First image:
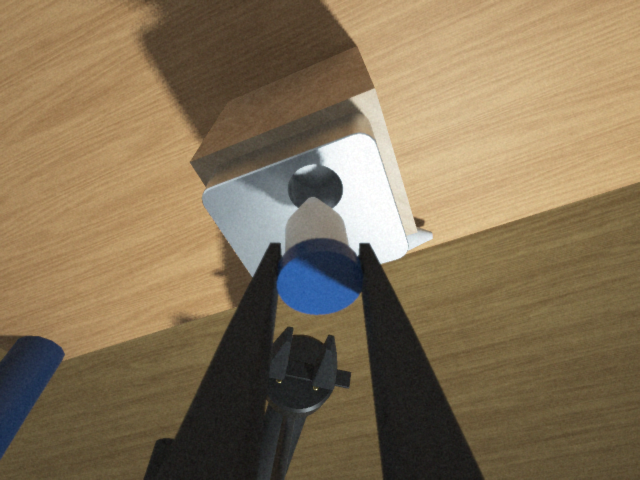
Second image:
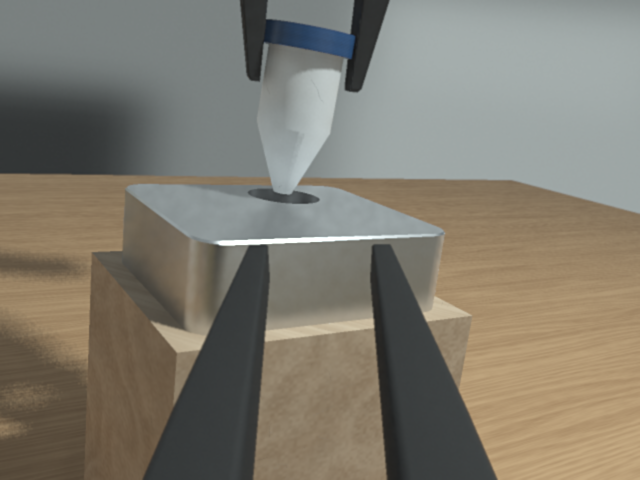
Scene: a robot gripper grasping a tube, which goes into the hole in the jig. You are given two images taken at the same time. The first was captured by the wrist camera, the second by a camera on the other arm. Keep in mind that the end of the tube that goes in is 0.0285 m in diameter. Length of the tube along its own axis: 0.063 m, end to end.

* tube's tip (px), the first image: x=312, y=202
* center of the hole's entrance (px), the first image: x=315, y=190
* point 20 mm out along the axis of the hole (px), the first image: x=315, y=210
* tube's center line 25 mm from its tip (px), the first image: x=315, y=230
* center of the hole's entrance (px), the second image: x=283, y=195
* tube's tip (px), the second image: x=282, y=192
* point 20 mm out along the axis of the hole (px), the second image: x=289, y=146
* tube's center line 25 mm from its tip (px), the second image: x=293, y=128
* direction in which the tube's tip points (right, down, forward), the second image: [-0.18, 0.96, 0.23]
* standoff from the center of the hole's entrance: 3 mm
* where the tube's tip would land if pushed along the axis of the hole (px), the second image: x=281, y=198
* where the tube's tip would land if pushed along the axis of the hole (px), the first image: x=312, y=200

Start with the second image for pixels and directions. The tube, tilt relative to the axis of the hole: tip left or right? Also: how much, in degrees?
4° left

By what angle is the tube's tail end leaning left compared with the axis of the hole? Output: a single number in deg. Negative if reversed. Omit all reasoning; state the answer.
-4

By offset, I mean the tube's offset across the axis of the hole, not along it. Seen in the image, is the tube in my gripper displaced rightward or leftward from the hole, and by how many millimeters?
Leftward, 1 mm

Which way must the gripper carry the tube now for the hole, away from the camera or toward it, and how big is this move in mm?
Away from the camera, 6 mm.
